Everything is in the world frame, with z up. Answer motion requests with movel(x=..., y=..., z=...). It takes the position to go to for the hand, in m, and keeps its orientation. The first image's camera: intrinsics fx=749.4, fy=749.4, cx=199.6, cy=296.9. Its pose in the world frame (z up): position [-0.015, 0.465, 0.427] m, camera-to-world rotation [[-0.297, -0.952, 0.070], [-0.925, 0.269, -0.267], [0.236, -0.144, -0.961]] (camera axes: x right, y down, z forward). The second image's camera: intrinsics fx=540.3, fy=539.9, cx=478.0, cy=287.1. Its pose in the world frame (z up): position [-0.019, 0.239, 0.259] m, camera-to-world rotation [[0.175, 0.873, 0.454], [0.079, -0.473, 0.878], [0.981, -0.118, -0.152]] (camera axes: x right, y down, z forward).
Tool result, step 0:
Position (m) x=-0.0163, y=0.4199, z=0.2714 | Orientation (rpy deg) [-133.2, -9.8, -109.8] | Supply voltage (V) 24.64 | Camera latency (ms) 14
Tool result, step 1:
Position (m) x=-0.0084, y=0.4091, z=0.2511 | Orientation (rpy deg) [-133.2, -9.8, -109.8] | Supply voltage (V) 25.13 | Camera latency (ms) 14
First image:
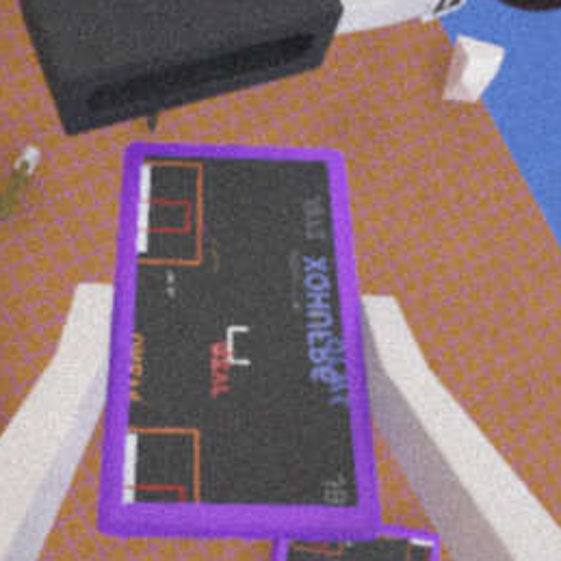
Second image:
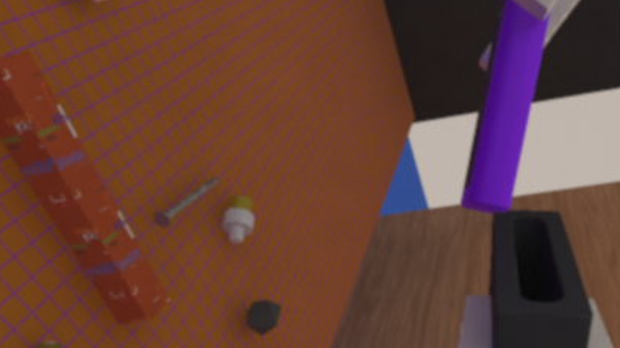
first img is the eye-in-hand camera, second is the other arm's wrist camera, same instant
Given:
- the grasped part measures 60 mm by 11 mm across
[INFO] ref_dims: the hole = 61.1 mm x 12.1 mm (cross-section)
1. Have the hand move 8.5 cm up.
movel(x=-0.0084, y=0.4091, z=0.3361)
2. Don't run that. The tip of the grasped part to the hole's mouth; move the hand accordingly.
movel(x=0.0106, y=0.4155, z=0.2647)
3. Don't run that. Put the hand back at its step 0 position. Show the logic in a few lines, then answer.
Now at x=-0.0084, y=0.4091, z=0.2511
Move by x=-0.0079, y=0.0108, z=0.0203
x: -0.0084 - 0.0079 = -0.0163
y: 0.4091 + 0.0108 = 0.4199
z: 0.2511 + 0.0203 = 0.2714
So: movel(x=-0.0163, y=0.4199, z=0.2714)
